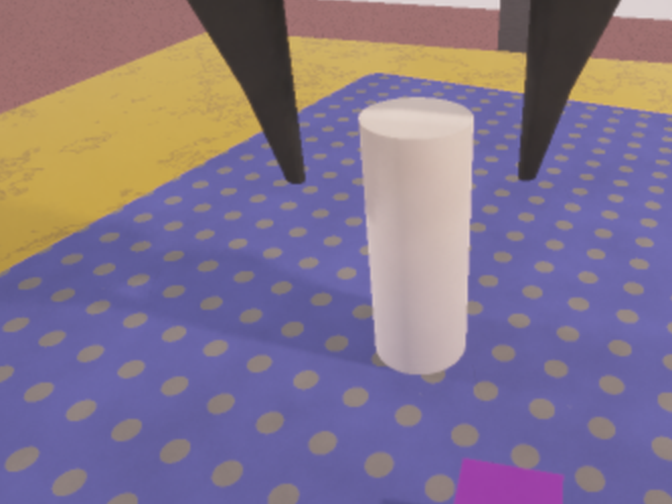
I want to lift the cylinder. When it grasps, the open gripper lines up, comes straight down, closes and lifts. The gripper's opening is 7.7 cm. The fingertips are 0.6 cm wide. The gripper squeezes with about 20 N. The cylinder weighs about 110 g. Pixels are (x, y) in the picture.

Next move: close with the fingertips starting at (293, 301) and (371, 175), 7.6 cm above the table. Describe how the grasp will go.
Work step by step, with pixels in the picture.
Way in: a finger hits the cylinder at (374, 105).
Answer: A finger hits the cylinder on the way in.
